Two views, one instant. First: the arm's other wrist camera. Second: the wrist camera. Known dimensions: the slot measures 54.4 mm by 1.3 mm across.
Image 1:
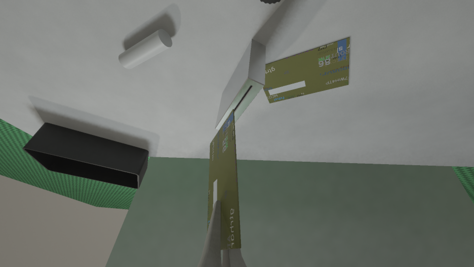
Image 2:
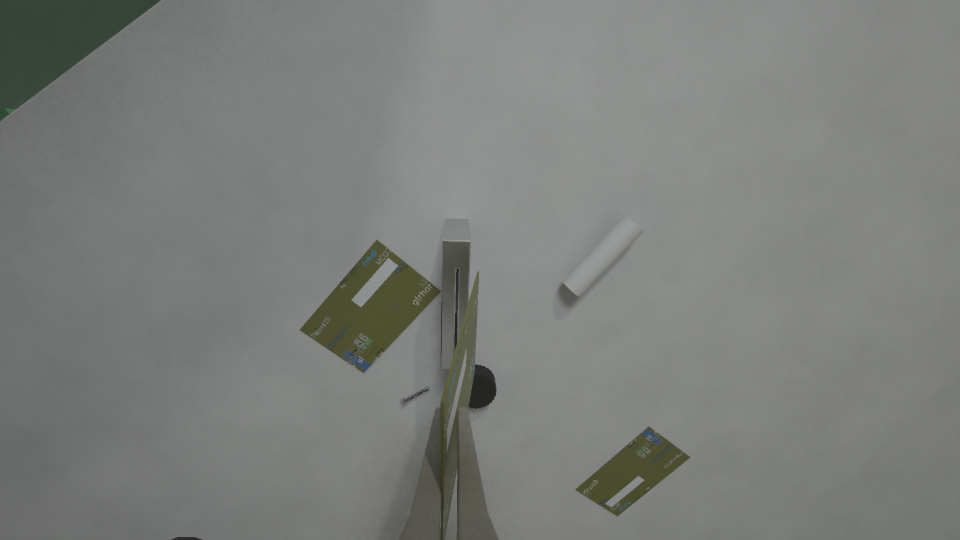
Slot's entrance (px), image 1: x=237, y=107
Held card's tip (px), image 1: x=220, y=128
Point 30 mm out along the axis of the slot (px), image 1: x=233, y=135
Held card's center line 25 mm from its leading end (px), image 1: x=220, y=155
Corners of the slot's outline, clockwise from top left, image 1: x=250, y=86, x=251, y=87, x=226, y=122, x=225, y=122
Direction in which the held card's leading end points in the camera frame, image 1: [-0.05, -0.84, 0.53]
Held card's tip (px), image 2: x=475, y=324
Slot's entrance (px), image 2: x=456, y=317
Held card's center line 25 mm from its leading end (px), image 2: x=469, y=353
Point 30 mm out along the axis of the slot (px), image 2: x=456, y=346
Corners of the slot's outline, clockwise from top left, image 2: x=456, y=271, x=458, y=271, x=456, y=358, x=454, y=358
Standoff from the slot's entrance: 22.5 mm
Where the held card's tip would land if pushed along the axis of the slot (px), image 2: x=474, y=304
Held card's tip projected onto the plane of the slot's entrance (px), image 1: x=224, y=108

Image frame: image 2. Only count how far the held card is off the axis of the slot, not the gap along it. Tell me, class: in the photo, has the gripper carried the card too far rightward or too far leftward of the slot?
It has carried it too far rightward.

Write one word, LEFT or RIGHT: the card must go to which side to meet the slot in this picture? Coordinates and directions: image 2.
LEFT

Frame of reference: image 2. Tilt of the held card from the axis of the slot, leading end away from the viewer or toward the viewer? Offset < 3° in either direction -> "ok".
ok

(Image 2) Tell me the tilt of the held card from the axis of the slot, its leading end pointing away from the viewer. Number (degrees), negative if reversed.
-1.4

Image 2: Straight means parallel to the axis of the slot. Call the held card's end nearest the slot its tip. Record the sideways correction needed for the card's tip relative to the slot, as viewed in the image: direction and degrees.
Left, 8.7°

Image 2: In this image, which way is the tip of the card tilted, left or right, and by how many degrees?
Right, 8.7 degrees

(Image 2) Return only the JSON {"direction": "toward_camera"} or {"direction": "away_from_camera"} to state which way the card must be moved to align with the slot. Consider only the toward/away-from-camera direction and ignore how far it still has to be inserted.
{"direction": "away_from_camera"}

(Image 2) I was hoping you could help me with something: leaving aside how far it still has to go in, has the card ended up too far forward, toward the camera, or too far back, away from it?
forward

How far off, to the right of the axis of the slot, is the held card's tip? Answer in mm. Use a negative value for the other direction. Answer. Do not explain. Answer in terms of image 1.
-11.1

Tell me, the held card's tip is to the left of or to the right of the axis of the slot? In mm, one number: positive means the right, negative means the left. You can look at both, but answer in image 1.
-11.1

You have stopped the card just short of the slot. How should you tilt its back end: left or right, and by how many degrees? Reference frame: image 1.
Left, 8.8°
